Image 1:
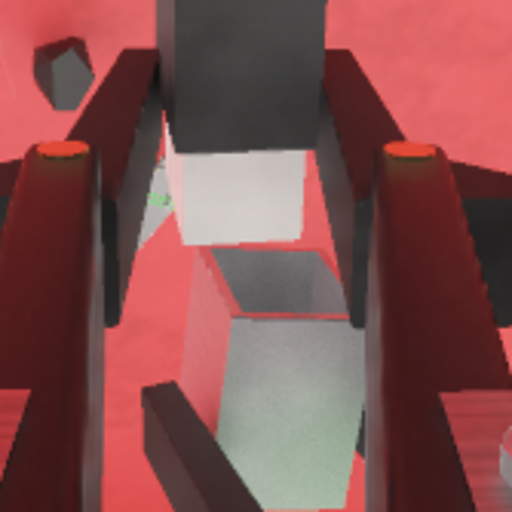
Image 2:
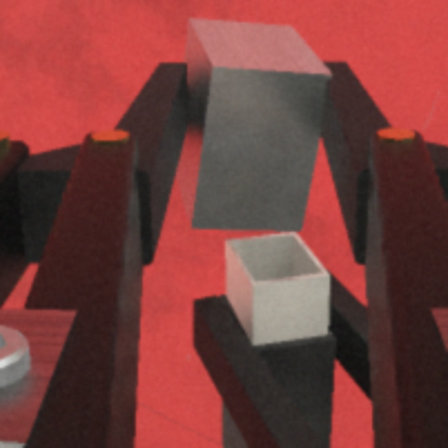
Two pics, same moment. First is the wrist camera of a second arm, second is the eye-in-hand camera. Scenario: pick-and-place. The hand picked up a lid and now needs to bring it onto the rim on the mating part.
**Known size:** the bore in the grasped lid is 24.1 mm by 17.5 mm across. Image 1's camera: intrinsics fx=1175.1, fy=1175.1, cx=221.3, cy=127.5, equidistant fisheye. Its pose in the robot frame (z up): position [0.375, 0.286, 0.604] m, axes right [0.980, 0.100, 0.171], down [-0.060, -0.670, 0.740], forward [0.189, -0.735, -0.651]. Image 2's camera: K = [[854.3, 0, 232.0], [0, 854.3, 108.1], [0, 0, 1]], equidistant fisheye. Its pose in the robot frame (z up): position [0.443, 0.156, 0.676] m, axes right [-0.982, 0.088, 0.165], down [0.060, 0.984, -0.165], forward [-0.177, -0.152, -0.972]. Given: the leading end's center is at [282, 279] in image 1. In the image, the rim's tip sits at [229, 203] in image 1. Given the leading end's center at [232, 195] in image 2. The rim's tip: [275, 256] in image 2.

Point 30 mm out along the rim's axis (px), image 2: [275, 113]
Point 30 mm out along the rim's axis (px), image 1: [224, 379]
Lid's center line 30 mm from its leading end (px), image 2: [255, 49]
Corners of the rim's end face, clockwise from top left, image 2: [225, 239], [295, 231], [330, 275], [252, 285]

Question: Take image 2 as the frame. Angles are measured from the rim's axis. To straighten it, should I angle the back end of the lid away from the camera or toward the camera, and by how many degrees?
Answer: Away from the camera, 6.5 degrees

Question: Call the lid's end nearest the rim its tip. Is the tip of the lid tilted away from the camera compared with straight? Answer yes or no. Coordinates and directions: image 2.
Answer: yes
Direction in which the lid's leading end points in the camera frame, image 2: [-0.14, 0.92, 0.37]
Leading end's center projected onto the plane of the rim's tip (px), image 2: [233, 258]

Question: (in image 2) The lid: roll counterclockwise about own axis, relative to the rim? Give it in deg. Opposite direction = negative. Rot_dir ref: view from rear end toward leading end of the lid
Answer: -2.2
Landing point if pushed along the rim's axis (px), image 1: [286, 196]

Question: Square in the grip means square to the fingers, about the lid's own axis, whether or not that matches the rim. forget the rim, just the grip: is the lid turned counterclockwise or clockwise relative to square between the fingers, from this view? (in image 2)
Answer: counterclockwise

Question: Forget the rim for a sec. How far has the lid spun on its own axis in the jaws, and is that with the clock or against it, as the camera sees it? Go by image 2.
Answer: 12.3 degrees against the clock
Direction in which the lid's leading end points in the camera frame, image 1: [0.12, -0.96, -0.25]
